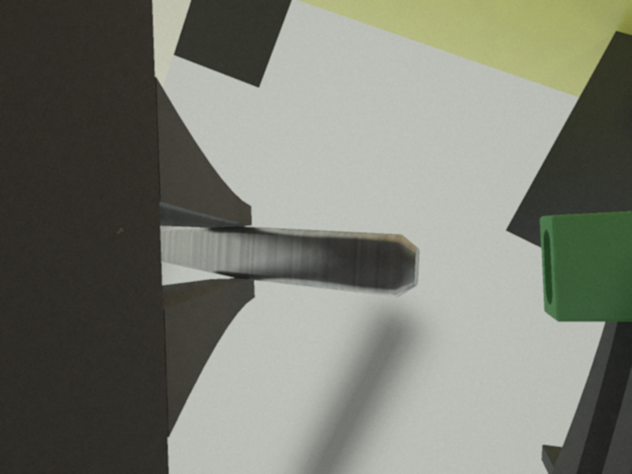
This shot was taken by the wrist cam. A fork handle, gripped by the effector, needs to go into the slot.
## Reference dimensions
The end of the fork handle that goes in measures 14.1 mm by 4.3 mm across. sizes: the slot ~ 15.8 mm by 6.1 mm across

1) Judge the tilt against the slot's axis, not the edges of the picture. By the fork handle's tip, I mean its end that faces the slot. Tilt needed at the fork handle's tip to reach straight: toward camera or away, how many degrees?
Away, 17°
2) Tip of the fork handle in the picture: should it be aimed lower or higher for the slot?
higher
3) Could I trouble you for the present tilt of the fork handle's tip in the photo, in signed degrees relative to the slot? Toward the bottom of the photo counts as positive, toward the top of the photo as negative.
+6°
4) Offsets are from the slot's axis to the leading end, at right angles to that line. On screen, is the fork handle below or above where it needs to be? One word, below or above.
above
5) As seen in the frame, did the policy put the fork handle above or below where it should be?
Above
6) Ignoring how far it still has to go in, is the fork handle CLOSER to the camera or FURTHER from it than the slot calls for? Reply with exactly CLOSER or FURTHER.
CLOSER
